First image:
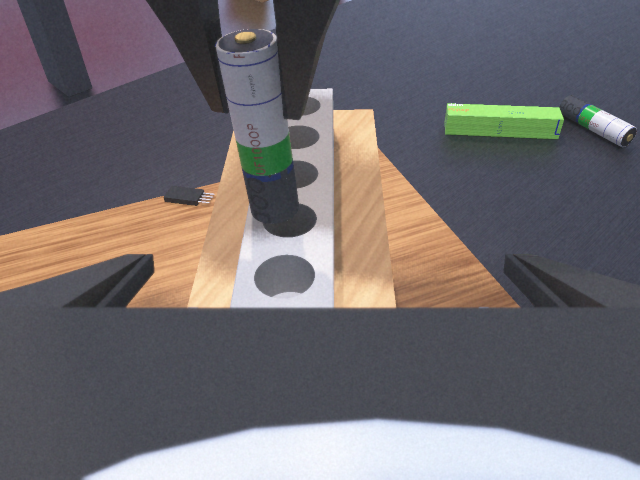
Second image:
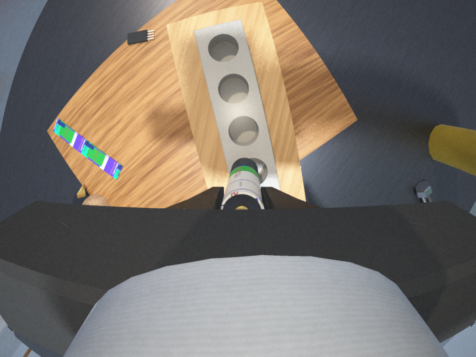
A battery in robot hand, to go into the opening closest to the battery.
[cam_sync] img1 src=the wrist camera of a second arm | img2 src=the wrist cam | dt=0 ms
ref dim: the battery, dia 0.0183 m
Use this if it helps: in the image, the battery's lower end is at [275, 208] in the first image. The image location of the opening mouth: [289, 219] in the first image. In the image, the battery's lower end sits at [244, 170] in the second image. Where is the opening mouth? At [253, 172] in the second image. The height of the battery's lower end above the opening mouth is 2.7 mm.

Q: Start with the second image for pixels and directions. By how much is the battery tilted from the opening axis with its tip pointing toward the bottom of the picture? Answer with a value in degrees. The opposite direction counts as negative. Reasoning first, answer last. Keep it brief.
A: Tip at [244, 170]
50 mm back along its center line: [242, 198]
If it were straight, that would be at [247, 196]
The difference has a component of 2.1 px toward the bottom of the picture
At about 1.94 px/mm, that's 2.1 / 1.94 = 1.1 mm
Its rear end leans asin(1.1 / 50) = 1° that way, so its tip points toward the top of the picture
Final answer: -1

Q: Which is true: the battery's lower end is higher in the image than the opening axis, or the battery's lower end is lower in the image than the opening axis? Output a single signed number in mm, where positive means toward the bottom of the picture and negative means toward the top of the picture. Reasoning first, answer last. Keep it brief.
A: Tip at [244, 170], opening at [253, 172]
Gap along the axis ≈ 2.7 mm
Pushed straight in, it lands at [244, 169]
Its miss has a component of 2.7 px toward the top of the picture
Scale that way ≈ 1.39 px/mm
Offset = 2.7 / 1.39 = 1.9 mm
Final answer: -1.9

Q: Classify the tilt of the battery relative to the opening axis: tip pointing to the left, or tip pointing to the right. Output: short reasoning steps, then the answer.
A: Tip at [244, 170]
50 mm back along its center line: [242, 198]
If it were straight, that would be at [247, 196]
The difference has a component of 4.5 px to the left
At about 2.08 px/mm, that's 4.5 / 2.08 = 2.2 mm
Its rear end leans asin(2.2 / 50) = 3° that way, so its tip points to the right
Final answer: Right
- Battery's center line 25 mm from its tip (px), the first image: [265, 152]
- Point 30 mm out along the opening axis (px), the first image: [283, 151]
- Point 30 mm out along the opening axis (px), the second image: [256, 185]
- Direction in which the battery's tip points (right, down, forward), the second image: [0.04, -0.30, 0.95]
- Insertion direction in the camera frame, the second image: [0.00, -0.28, 0.96]
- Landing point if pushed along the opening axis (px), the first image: [275, 214]

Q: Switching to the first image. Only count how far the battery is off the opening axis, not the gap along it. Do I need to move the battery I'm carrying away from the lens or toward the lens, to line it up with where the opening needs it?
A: I need to move it toward the lens.

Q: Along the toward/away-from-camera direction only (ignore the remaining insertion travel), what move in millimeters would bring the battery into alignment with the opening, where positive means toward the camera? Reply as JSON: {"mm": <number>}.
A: {"mm": 4.0}
